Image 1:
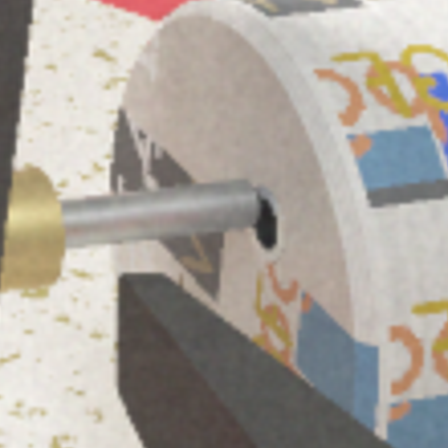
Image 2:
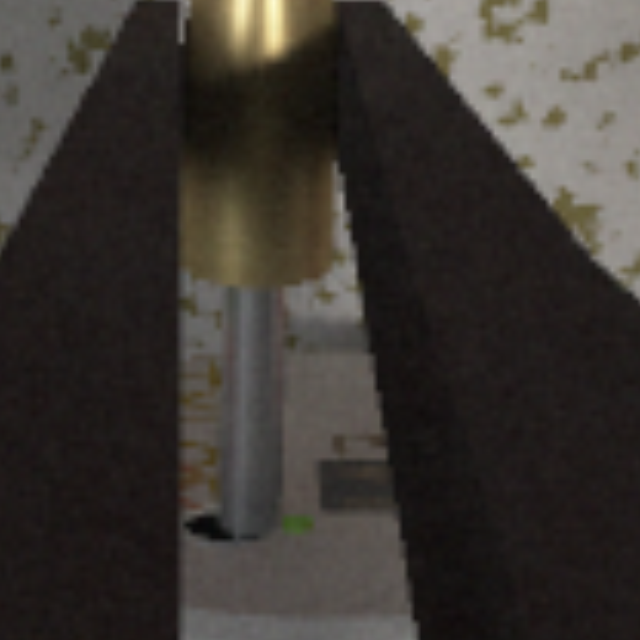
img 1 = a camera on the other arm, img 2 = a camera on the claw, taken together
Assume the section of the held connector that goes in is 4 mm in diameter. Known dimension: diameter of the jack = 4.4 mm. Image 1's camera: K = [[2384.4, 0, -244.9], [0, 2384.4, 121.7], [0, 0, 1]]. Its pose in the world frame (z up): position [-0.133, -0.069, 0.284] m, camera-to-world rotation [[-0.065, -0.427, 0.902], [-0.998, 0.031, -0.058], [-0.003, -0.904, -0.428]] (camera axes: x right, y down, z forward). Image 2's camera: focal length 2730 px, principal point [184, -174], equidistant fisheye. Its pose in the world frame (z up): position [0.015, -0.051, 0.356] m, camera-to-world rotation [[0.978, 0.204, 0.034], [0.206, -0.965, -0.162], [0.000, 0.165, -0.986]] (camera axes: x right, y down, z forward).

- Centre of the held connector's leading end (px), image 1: [253, 202]
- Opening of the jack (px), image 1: [265, 223]
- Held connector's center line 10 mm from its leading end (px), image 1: [137, 216]
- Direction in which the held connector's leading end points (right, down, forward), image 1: [0.97, -0.10, 0.23]
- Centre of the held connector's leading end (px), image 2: [248, 530]
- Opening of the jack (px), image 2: [219, 526]
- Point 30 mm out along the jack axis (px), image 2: [221, 68]
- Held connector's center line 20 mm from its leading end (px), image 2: [257, 231]
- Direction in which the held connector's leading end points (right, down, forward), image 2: [-0.02, 0.98, 0.18]
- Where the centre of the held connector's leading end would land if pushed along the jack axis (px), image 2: [248, 533]
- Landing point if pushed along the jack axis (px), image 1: [256, 202]

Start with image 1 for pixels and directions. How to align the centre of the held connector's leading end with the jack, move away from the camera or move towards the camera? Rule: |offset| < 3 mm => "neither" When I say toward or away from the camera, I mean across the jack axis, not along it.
neither

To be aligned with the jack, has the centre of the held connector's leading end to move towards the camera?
Yes

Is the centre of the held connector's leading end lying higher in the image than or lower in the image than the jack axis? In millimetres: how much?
Higher, 1.8 mm

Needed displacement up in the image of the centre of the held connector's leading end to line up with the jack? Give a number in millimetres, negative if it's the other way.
-1.8

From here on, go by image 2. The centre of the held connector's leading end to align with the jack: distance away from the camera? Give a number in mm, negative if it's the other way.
0.9
